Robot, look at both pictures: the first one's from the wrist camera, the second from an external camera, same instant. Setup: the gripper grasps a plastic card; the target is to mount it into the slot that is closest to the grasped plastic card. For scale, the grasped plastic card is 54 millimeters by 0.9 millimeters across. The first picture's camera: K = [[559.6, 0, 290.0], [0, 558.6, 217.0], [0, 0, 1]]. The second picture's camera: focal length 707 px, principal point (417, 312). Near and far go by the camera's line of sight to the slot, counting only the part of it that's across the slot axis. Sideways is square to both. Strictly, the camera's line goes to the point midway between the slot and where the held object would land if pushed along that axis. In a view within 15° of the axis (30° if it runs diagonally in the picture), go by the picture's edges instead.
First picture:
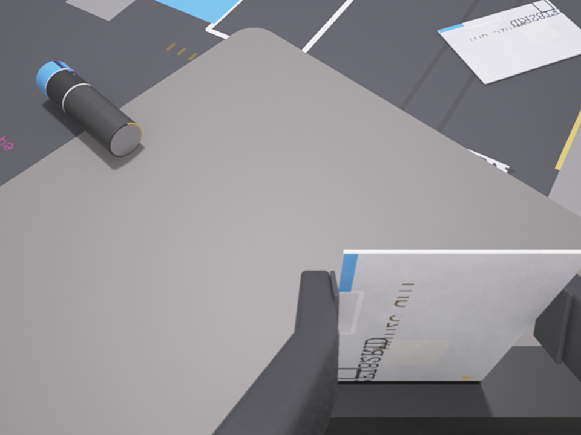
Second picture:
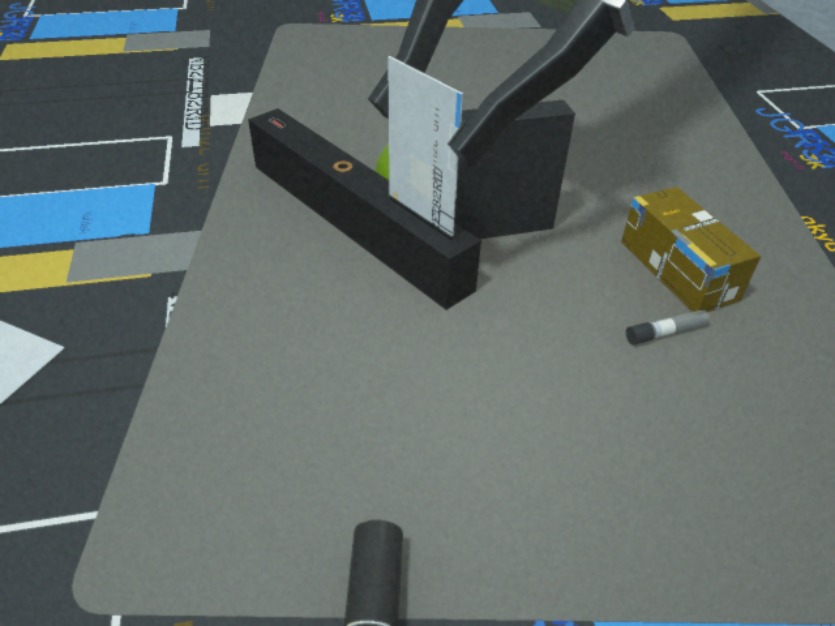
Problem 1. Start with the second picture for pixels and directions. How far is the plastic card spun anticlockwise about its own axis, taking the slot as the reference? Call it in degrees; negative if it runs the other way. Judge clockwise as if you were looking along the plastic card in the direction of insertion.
0
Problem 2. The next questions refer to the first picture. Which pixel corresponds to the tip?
(402, 379)
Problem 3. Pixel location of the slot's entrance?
(401, 381)
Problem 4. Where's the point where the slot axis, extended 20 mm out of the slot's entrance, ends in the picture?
(412, 361)
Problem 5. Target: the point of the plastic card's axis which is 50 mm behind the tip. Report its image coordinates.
(433, 319)
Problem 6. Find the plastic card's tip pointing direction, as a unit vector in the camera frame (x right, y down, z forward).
[0.00, 0.56, 0.83]
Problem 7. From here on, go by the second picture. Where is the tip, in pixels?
(420, 214)
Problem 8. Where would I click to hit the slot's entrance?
(420, 217)
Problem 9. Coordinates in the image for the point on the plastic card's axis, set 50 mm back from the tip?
(422, 138)
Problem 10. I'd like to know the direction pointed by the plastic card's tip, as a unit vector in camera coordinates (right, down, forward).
[-0.02, 0.72, 0.69]
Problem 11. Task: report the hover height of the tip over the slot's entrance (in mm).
2.5 mm
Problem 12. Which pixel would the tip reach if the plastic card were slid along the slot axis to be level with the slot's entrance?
(420, 218)
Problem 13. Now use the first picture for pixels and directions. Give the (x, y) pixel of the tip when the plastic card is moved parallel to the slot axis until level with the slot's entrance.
(401, 381)
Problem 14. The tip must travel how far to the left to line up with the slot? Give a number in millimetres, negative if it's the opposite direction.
-0.1
